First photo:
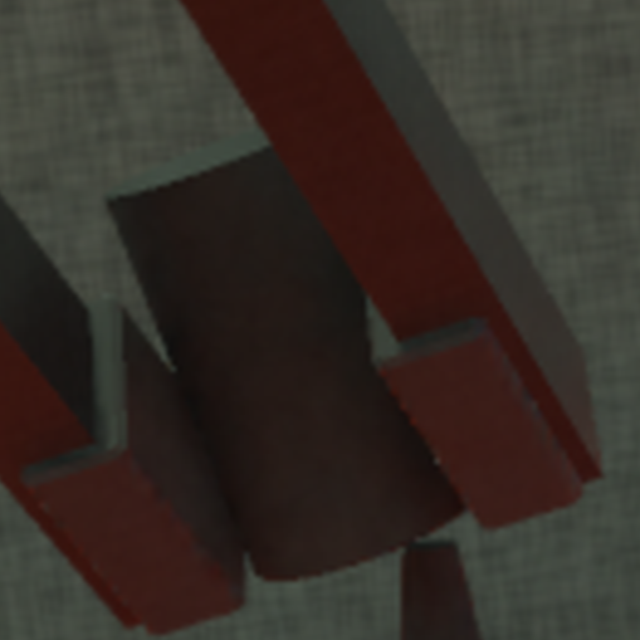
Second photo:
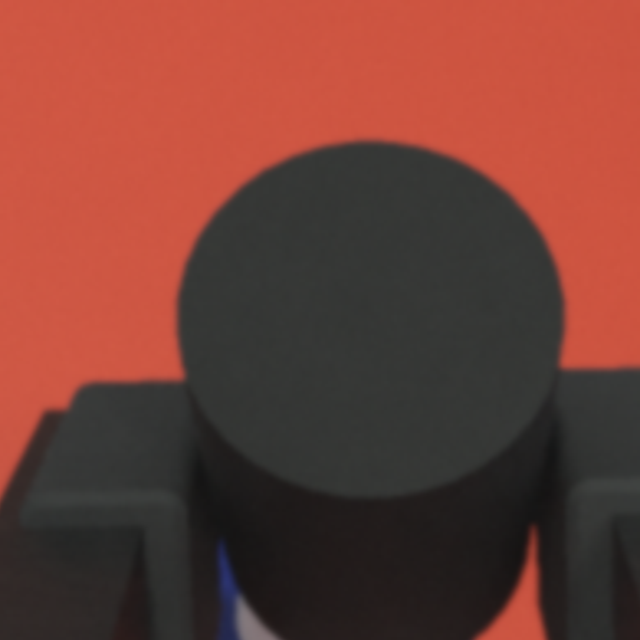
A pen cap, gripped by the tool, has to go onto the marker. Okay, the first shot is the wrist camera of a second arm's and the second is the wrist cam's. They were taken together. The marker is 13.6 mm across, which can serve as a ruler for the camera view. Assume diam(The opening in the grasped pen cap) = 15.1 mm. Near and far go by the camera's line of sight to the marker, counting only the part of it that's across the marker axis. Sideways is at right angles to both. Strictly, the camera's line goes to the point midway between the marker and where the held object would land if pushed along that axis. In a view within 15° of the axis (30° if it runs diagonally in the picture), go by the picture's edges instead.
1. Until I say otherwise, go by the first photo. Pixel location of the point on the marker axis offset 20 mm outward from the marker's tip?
(398, 273)
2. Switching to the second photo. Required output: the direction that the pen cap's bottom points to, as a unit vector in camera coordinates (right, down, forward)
[0.05, 0.48, 0.88]
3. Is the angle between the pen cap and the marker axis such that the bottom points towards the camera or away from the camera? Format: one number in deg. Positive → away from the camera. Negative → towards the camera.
11
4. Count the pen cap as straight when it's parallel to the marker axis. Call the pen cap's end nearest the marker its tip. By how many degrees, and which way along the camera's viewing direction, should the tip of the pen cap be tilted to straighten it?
11° toward the camera
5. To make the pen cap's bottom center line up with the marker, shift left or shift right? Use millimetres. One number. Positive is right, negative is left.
0.5
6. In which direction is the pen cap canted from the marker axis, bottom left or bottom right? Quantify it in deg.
right, 9 deg
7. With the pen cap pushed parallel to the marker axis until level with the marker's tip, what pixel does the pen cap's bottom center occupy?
(368, 537)
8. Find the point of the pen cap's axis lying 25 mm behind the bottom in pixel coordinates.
(370, 346)
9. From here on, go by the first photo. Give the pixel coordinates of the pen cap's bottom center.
(370, 532)
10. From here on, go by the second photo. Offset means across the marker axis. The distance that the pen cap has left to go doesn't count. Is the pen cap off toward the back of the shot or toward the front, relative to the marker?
Toward the front
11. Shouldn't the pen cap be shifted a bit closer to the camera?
No
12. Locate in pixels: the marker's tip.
(417, 462)
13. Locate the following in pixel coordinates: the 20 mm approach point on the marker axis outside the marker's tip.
(506, 294)
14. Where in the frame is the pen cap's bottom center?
(376, 521)
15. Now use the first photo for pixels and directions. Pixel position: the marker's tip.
(429, 544)
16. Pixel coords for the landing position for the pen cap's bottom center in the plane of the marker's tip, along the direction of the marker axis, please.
(373, 562)
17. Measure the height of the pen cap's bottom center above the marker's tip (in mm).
2.2 mm
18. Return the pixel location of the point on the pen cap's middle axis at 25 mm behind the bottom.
(243, 205)
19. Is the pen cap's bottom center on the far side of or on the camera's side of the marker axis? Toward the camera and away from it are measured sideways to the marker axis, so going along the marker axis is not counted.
camera's side
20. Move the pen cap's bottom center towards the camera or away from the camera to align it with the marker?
away
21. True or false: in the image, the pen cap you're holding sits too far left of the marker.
True
